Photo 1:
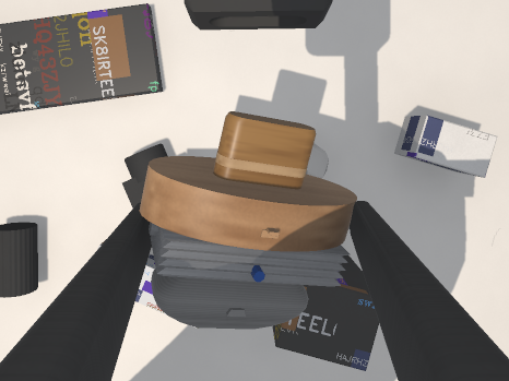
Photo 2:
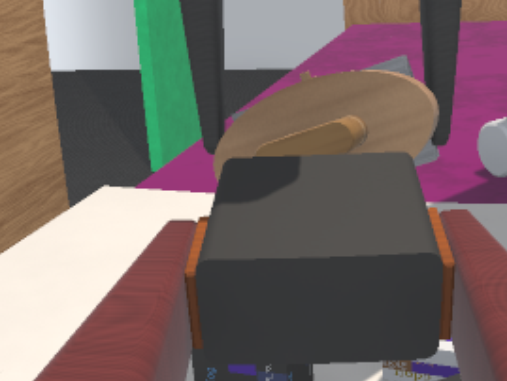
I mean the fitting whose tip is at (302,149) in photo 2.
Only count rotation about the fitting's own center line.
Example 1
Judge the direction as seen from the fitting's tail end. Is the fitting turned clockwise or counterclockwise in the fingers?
clockwise
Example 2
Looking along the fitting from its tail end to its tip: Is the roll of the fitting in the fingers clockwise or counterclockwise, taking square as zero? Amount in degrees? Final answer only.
17 degrees clockwise
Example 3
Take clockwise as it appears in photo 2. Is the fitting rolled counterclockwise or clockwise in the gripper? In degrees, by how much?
17 degrees counterclockwise
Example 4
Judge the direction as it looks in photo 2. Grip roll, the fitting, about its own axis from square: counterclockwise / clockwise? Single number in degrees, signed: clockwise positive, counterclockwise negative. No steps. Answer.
-17
